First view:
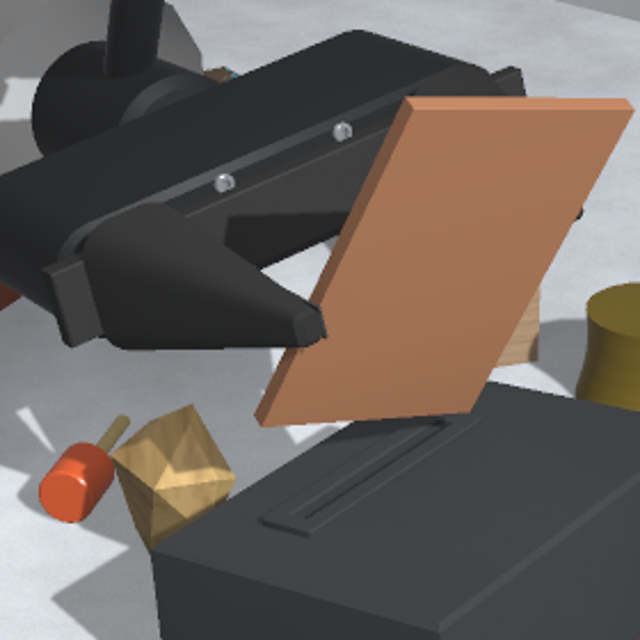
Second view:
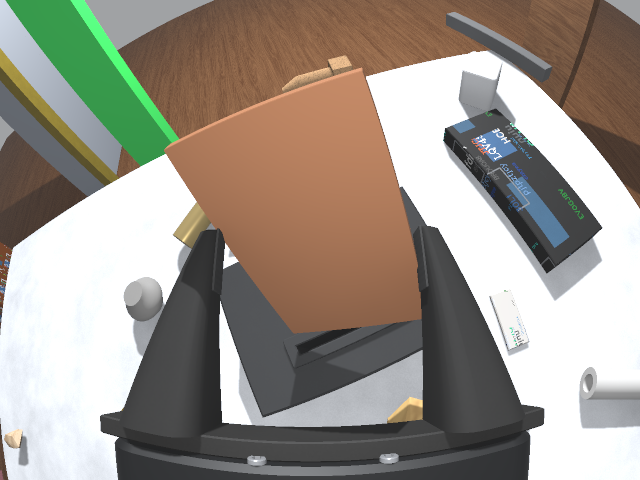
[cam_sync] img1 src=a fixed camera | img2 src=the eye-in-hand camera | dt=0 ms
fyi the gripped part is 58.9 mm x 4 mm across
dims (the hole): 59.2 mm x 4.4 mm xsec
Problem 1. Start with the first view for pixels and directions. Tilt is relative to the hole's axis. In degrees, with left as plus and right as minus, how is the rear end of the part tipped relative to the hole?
-25°
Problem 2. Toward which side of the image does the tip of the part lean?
Left
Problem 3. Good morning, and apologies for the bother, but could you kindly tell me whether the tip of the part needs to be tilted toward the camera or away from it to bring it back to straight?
Toward
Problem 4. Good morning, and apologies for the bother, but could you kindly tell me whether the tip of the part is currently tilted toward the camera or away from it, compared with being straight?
Away
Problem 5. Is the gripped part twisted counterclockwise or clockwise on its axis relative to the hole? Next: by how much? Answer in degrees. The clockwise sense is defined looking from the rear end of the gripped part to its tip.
24° clockwise
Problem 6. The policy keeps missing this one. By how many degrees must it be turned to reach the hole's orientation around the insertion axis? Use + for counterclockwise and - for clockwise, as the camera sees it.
24°
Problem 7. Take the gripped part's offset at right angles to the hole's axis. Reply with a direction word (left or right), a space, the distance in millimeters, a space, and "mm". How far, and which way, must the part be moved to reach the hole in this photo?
right 2 mm
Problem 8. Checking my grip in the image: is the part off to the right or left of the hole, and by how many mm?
Left, 2 mm
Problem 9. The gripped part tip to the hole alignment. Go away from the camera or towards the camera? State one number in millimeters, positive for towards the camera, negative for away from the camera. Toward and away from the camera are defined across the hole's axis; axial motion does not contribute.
0
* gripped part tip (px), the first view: (364, 414)
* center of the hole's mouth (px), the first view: (375, 465)
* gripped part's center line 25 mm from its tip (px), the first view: (403, 337)
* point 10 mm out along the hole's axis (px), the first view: (372, 426)
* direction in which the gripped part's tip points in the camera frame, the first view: [-0.33, 0.73, 0.59]
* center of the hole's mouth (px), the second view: (356, 324)
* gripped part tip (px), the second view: (357, 323)
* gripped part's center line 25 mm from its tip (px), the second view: (338, 286)
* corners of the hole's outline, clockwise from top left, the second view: (295, 346), (411, 292), (415, 300), (299, 354)
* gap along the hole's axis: 13 mm
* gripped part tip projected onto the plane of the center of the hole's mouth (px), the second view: (359, 326)
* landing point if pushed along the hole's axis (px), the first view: (368, 465)
